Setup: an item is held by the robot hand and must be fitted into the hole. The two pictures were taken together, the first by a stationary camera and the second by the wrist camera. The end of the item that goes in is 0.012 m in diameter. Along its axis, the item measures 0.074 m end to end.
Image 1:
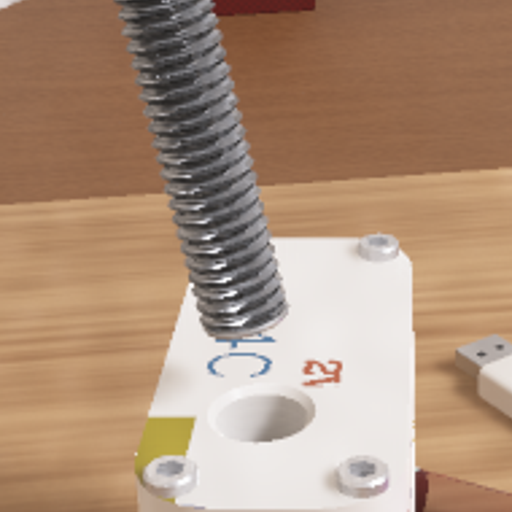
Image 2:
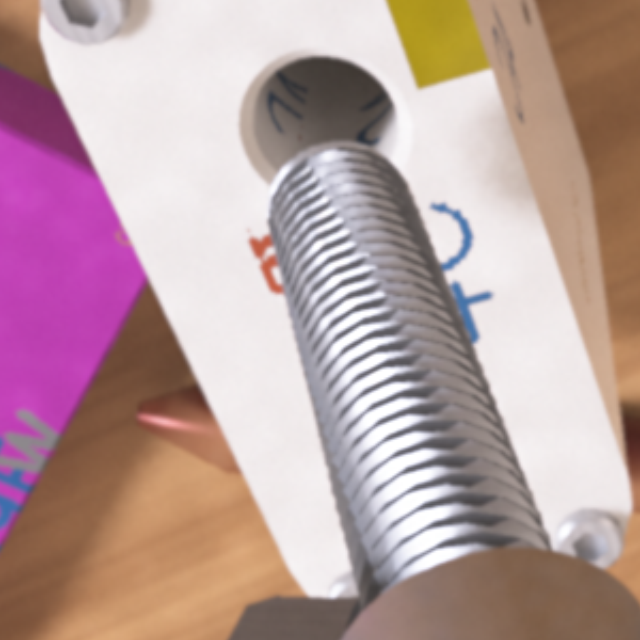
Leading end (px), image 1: x=246, y=320
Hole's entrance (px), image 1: x=261, y=412
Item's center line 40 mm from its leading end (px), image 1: x=170, y=28
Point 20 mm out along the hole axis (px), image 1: x=253, y=280
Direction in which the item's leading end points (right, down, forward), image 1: [0.20, 0.91, 0.37]
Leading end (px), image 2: x=339, y=207
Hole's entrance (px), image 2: x=325, y=130
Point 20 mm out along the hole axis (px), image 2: x=310, y=233
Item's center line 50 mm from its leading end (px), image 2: x=453, y=562
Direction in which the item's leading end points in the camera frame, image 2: [-0.28, -0.57, 0.78]
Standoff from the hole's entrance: 13 mm
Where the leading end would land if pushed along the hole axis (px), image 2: x=347, y=141
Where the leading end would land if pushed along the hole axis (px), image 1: x=252, y=406
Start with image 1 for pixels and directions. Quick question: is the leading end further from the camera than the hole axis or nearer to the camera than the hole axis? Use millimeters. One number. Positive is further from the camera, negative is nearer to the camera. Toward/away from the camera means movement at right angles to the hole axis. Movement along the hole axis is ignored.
+2
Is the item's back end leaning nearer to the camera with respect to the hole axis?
No
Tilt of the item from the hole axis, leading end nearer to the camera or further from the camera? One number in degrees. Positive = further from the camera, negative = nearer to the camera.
-5
